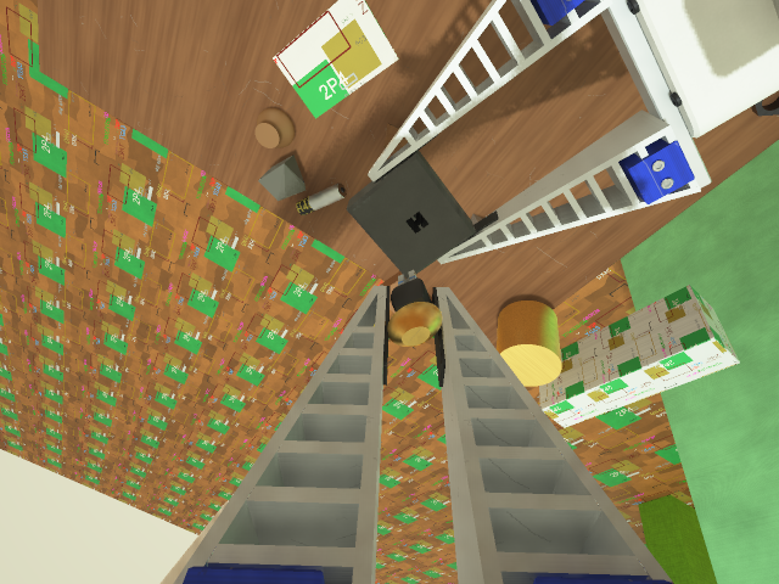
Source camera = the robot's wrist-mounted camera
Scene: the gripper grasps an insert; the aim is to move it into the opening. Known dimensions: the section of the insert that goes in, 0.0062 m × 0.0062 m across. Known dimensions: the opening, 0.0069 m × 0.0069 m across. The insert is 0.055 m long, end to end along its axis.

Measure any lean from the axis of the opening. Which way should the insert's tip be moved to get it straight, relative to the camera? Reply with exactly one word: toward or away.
toward
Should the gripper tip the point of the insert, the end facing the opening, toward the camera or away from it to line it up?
Toward the camera
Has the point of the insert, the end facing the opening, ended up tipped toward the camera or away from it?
Away from it
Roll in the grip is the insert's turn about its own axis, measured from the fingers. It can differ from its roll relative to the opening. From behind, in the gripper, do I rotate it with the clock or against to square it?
with
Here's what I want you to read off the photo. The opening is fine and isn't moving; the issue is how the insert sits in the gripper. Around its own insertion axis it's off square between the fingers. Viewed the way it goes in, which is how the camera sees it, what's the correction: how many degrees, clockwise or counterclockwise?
25 degrees clockwise
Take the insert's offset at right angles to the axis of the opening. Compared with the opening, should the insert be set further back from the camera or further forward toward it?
Further forward
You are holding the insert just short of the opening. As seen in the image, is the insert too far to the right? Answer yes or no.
No
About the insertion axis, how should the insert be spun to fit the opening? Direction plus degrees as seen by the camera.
CCW 15°
